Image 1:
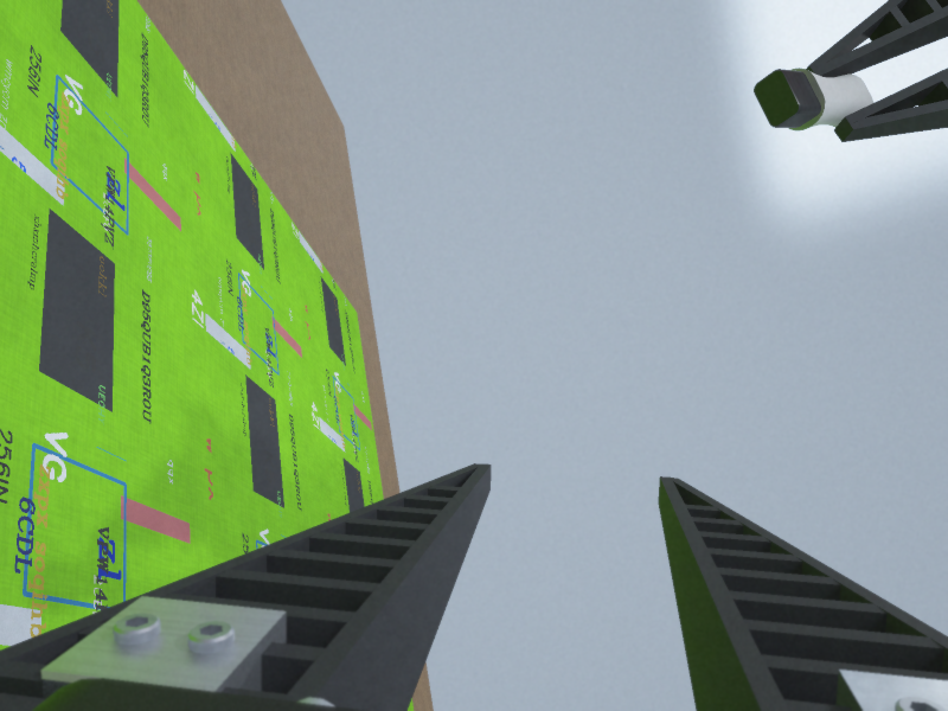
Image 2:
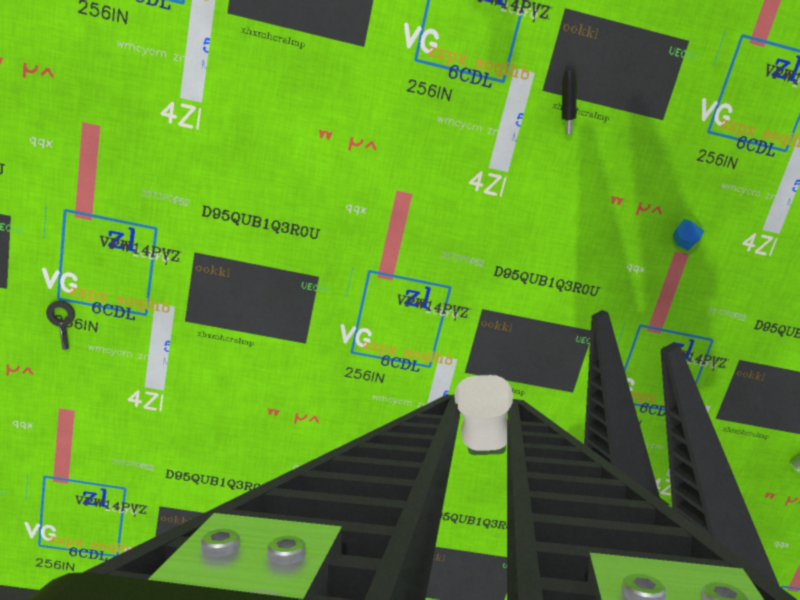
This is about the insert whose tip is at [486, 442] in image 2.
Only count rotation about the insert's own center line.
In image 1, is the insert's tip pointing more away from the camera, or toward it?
toward
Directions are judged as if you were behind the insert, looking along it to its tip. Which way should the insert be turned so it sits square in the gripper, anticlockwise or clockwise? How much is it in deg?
7° clockwise
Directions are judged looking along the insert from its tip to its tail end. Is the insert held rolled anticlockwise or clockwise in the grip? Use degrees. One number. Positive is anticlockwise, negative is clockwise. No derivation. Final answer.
-7
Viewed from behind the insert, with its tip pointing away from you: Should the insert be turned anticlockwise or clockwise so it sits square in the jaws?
clockwise
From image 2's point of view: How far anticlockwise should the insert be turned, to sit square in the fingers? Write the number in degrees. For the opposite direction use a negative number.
-7
